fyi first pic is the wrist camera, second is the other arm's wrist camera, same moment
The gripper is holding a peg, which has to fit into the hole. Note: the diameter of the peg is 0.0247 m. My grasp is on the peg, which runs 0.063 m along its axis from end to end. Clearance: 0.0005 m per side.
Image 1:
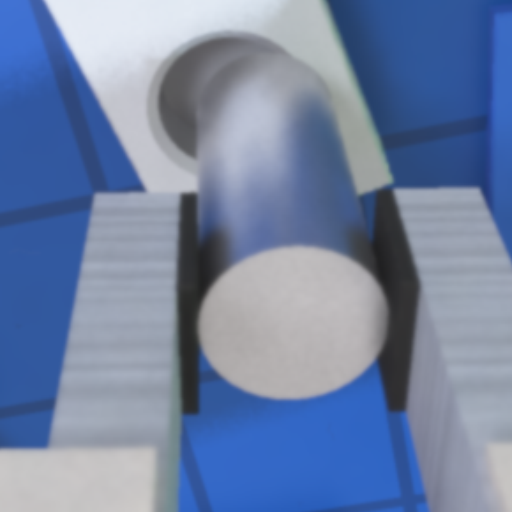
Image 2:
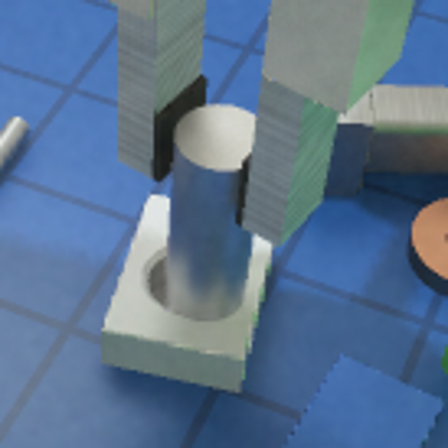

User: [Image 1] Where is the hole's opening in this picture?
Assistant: [229, 109]
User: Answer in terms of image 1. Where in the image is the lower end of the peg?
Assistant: [265, 117]
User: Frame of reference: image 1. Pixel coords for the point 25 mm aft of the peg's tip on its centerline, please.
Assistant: [274, 184]
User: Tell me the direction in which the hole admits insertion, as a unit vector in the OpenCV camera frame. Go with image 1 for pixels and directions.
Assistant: [0.00, -0.54, 0.84]
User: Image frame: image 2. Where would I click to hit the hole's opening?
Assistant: [189, 277]
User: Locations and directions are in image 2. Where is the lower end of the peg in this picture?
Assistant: [204, 290]
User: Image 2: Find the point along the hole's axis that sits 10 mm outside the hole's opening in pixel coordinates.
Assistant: [191, 256]
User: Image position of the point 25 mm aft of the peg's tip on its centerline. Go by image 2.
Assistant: [210, 234]
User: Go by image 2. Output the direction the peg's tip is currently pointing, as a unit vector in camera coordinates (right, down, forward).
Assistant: [-0.03, 0.57, 0.82]
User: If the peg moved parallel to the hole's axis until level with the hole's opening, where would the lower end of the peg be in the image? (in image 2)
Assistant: [204, 290]
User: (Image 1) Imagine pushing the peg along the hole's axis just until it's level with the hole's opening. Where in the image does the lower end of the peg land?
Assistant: [265, 116]
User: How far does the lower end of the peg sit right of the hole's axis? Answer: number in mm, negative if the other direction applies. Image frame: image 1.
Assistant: 6.4
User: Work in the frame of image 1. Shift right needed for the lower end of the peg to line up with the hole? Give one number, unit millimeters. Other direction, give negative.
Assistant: -6.4
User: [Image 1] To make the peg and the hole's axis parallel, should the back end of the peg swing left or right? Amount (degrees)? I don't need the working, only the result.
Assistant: 0.8° left
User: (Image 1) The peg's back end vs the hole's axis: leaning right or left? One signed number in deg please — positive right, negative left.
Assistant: 0.8
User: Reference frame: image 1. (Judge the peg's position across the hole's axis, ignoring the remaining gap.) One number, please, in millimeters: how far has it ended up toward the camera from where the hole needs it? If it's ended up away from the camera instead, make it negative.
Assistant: -1.9 mm
